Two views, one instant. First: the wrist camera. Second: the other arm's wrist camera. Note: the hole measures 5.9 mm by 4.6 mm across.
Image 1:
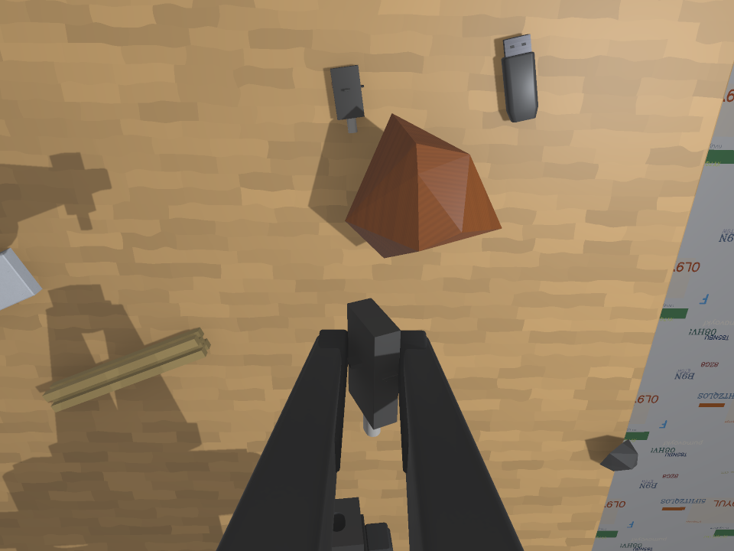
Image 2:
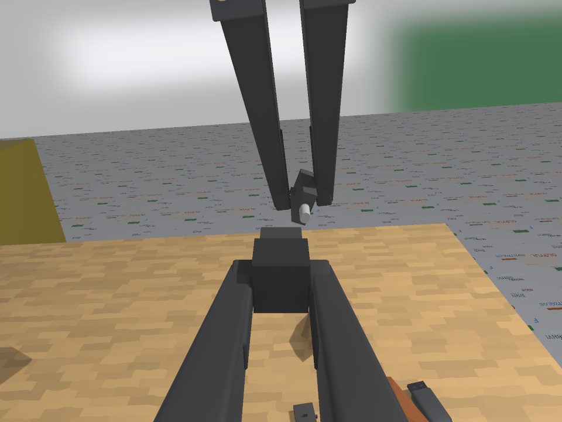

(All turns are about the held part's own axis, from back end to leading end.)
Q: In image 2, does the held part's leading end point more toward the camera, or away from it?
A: Toward
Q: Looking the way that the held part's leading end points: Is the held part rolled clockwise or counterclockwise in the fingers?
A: Counterclockwise
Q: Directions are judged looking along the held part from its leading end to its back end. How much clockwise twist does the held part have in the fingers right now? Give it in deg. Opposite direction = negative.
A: 26
